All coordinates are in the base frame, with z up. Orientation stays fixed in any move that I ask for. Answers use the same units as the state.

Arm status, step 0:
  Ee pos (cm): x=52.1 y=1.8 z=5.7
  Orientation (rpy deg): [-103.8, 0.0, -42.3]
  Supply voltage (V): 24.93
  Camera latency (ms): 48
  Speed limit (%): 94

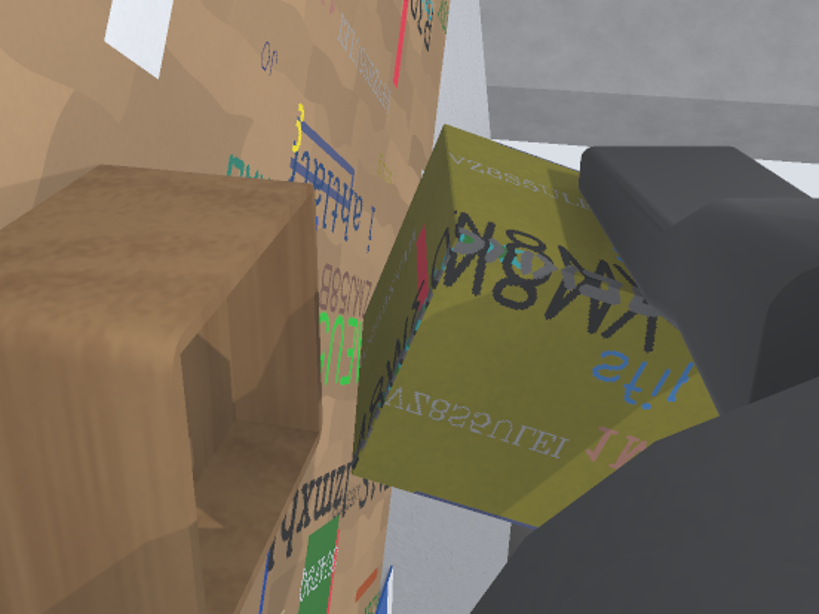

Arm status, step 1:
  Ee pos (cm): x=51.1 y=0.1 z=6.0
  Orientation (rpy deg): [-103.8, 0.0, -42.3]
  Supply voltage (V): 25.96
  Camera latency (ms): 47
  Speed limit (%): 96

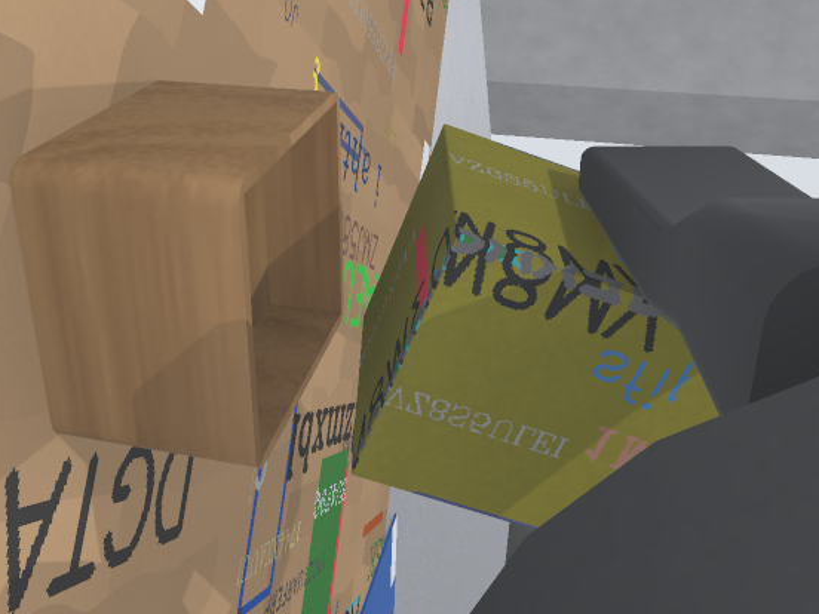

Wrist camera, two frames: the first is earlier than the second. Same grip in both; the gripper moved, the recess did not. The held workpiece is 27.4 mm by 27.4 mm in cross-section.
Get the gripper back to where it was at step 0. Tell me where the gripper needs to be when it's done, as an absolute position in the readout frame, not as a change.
x=52.1 y=1.8 z=5.7

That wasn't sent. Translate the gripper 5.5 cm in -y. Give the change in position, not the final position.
x=0.0 y=-5.5 z=0.0
